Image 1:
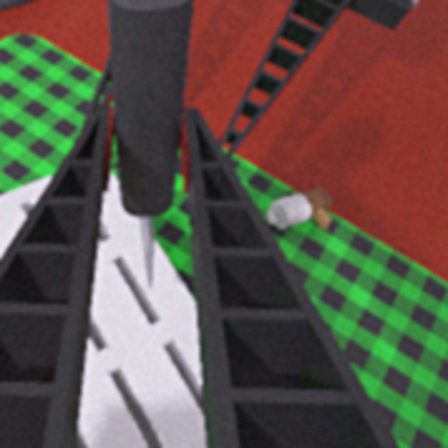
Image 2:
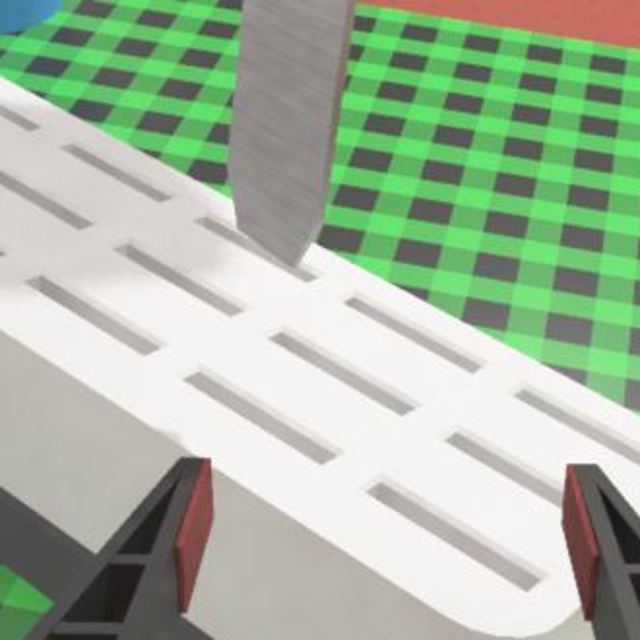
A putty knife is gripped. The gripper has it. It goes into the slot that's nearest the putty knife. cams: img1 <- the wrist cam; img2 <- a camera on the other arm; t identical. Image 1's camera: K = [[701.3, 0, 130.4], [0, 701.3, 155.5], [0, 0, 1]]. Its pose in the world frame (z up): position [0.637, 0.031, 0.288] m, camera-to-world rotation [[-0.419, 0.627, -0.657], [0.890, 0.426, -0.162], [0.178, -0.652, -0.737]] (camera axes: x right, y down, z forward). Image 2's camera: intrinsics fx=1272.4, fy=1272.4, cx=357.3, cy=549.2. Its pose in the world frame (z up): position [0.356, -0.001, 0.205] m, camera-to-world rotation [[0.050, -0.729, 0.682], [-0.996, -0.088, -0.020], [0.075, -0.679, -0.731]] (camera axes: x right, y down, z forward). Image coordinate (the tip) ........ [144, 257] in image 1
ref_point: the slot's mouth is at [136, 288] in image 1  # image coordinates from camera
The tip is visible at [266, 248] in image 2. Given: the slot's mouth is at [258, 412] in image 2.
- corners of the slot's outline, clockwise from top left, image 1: [112, 258], [122, 253], [161, 319], [151, 324]
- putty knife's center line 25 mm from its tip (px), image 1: [145, 227]
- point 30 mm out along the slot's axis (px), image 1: [140, 245]
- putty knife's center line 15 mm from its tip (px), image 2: [279, 140]
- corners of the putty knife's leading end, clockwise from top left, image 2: [237, 229], [241, 229], [296, 268], [292, 268]
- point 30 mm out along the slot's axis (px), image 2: [285, 232]
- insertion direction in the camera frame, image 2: [-0.17, 0.76, 0.63]
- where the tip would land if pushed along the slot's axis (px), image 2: [244, 404]
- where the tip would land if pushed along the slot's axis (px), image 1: [140, 294]

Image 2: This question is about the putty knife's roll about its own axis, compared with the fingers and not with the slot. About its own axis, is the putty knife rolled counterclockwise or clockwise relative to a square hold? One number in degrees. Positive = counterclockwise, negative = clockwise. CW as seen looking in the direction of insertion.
8

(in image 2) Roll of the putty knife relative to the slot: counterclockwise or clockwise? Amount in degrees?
clockwise, 22°

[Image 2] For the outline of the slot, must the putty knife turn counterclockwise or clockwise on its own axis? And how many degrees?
counterclockwise, 22°

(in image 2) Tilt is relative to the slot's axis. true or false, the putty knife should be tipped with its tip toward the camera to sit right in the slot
false

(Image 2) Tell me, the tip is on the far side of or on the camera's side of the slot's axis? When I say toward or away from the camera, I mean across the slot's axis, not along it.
far side

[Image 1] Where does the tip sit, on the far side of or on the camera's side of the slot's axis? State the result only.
camera's side

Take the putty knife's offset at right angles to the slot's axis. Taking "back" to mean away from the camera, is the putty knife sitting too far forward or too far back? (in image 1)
too far forward
